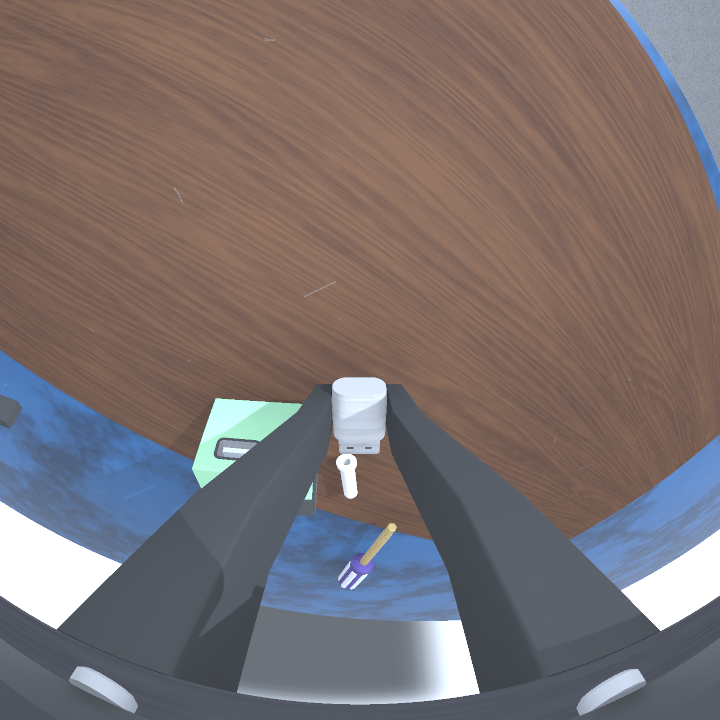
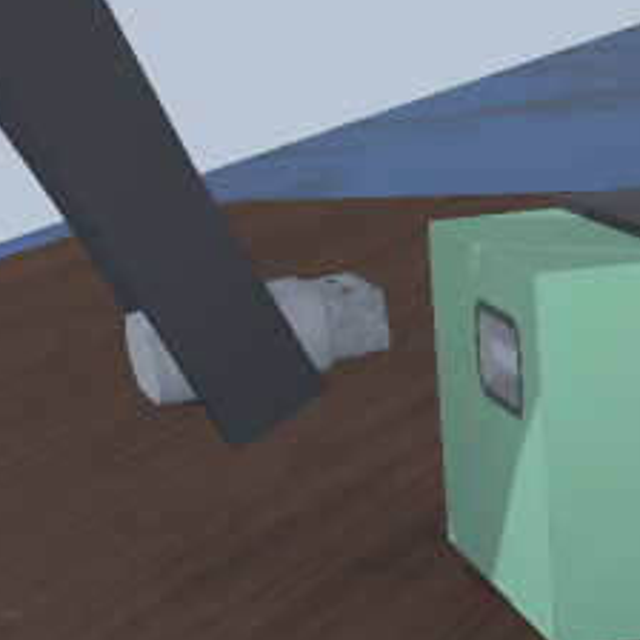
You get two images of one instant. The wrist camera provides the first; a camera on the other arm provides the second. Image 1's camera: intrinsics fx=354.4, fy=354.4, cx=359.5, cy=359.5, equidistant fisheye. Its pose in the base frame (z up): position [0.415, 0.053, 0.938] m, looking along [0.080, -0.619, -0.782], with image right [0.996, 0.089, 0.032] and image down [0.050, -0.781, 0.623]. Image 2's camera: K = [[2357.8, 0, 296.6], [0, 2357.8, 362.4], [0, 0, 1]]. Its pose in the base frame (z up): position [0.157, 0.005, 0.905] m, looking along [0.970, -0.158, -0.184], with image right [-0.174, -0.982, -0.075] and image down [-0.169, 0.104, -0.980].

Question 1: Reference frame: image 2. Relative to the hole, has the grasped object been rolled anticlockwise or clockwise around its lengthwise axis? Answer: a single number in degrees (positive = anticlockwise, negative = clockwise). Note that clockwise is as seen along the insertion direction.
-2
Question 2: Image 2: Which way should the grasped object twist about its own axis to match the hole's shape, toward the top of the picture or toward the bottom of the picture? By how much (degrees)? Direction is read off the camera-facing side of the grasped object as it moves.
Up, 2°
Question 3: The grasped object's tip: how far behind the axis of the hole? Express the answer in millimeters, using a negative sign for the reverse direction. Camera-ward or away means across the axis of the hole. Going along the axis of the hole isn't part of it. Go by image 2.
44.4
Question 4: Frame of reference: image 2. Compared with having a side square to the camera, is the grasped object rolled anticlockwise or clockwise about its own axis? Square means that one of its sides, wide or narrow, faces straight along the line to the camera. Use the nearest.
Clockwise
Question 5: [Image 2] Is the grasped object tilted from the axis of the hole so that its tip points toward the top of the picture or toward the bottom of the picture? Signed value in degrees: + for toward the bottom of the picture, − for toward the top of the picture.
-6
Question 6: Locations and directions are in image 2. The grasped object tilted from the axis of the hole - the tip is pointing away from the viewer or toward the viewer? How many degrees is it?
Away, 4°
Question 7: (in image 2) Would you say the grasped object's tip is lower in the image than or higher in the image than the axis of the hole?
Higher
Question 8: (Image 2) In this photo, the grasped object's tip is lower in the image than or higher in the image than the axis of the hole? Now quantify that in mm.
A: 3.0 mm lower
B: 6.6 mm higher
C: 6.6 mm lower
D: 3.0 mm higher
B
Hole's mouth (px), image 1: x=237, y=449
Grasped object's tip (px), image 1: x=359, y=447
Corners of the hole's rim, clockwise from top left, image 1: x=220, y=439, x=258, y=442, x=255, y=459, x=215, y=455
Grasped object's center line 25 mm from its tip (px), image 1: x=359, y=392
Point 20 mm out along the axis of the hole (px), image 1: x=227, y=412
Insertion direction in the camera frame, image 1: [-0.09, 0.78, 0.62]
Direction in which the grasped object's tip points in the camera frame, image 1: [0.00, 0.84, 0.55]
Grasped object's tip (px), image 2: x=369, y=309
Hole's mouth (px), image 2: x=498, y=357
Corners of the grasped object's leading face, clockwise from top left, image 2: x=347, y=270, x=383, y=289, x=392, y=349, x=356, y=327
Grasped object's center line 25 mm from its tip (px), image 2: x=164, y=354
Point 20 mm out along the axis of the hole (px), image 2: x=300, y=378
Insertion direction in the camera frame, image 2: [0.98, -0.10, 0.16]
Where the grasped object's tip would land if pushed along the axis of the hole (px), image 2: x=401, y=306
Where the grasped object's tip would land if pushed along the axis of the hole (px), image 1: x=358, y=453
